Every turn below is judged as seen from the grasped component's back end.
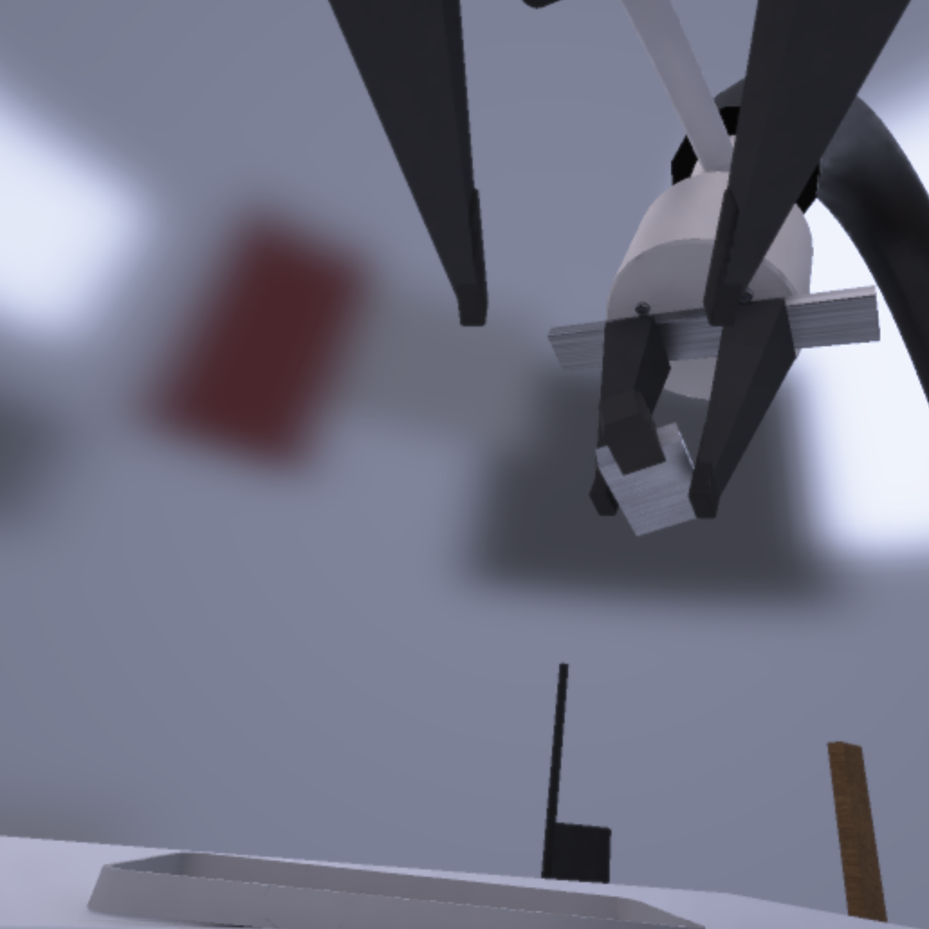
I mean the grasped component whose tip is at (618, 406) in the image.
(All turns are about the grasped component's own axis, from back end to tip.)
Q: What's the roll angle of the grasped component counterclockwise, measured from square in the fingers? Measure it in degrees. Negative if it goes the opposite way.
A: -22
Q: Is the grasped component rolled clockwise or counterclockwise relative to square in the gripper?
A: clockwise
